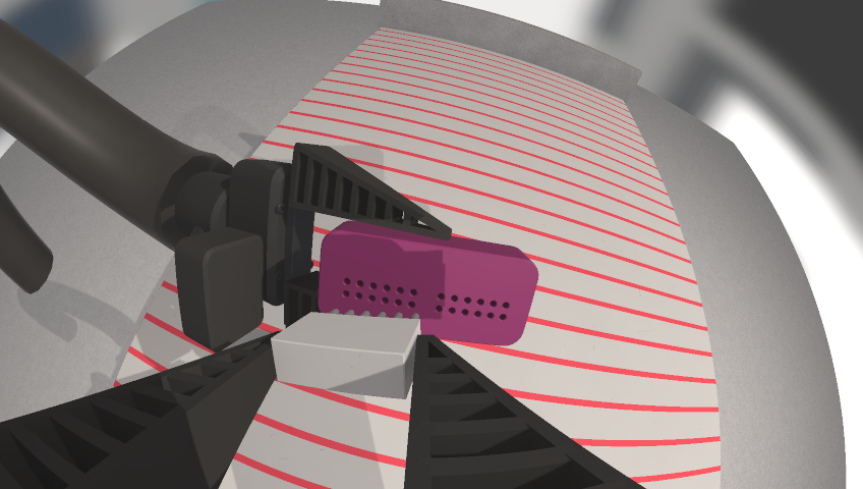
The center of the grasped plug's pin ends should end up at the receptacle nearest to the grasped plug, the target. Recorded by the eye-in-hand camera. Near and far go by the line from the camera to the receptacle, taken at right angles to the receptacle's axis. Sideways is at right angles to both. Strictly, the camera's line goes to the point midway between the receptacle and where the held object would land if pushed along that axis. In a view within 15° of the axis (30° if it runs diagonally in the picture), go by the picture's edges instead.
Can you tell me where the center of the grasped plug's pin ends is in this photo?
(375, 322)

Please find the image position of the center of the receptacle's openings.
(378, 293)

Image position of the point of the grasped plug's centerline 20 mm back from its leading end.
(353, 347)

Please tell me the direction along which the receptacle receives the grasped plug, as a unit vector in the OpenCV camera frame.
[-0.01, -0.24, 0.97]

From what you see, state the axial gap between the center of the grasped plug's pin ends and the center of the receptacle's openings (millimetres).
25.0

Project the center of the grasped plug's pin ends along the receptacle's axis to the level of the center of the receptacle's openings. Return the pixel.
(385, 291)

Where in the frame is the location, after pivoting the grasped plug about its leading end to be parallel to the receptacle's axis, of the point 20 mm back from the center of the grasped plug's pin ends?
(363, 357)

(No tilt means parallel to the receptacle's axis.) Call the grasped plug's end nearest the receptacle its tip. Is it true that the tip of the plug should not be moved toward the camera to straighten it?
No

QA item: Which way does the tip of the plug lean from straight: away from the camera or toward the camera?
The tip leans 5° away from the camera.

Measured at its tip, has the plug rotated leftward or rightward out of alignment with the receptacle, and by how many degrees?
Rightward, 9°

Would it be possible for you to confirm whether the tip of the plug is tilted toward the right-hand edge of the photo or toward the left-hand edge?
It is tilted toward the right-hand edge.

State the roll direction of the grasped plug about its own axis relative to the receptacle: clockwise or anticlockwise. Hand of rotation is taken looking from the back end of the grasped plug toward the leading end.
Anticlockwise

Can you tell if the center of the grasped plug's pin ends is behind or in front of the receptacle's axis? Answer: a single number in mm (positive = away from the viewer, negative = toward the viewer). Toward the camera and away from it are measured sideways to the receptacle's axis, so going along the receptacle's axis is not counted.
-1.6

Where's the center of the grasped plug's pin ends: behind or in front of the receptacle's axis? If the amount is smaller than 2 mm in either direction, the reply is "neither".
neither

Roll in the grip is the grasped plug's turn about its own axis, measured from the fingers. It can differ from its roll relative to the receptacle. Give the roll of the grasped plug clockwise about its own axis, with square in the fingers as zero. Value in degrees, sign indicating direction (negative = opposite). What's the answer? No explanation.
+1
